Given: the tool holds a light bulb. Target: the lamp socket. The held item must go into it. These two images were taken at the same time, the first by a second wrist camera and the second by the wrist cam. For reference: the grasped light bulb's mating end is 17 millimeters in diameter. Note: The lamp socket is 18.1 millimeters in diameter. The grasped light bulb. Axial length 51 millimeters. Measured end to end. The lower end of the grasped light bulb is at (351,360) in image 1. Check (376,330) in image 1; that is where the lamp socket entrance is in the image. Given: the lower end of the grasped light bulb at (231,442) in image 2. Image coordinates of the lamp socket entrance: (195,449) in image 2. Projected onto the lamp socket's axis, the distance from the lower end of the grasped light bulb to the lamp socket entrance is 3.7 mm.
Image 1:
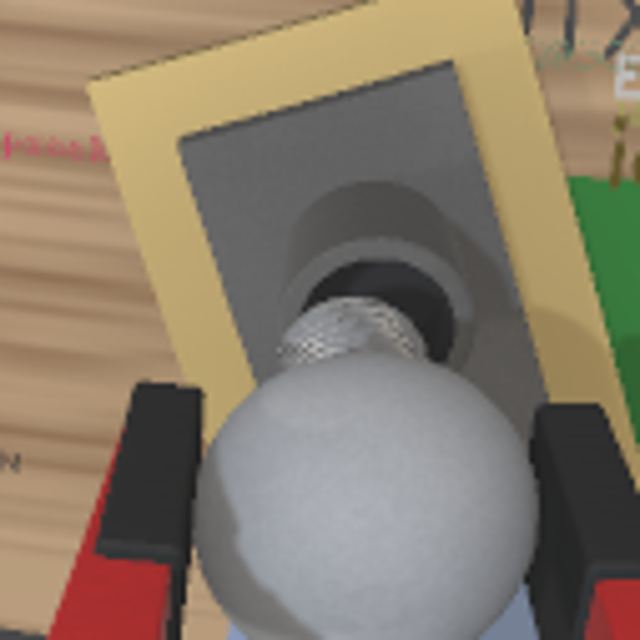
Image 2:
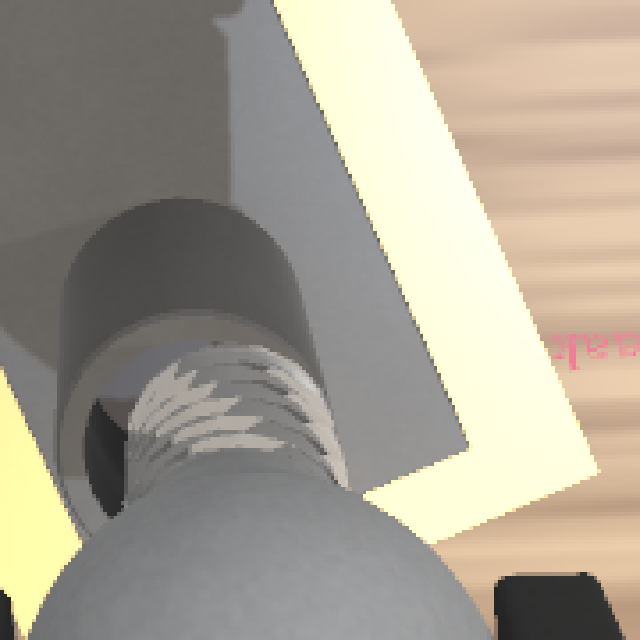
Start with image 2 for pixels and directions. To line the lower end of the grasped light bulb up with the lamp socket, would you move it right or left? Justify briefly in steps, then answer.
Leading end at (231,442), lamp socket at (195,449)
Gap along the axis ≈ 3.7 mm
Pushed straight in, it lands at (227,418)
Its miss has a component of 35.9 px right
Scale that way ≈ 12.41 px/mm
Offset = 35.9 / 12.41 = 2.9 mm
Answer: left
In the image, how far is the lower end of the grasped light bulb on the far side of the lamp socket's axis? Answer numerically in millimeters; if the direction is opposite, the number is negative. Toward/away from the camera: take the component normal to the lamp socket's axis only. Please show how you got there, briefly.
Image 2: leading end at (231,442), lamp socket at (195,449)
Image 1: leading end at (351,360), lamp socket at (376,330)
Let g be the gap along the axis, d the offset away from image 2's camera, and s the offset to the right in image 2
s ≈ 2.9 mm
In image 2 it looks -0.3 mm out along the axis: 0.47 g + 0.88 d - 0.02 s = -0.3
In image 1 it looks 3.2 mm out along the axis: 0.38 g - 0.92 d - 0.08 s = 3.2
Solving: g = 3.6 mm, d = -2.2 mm
Answer: -2.2
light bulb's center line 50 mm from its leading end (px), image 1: (371,595)
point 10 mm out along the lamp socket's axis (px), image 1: (379,364)
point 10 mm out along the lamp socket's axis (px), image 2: (203,517)
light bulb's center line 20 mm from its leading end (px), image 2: (246,593)
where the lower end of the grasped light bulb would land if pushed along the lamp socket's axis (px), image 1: (351,347)
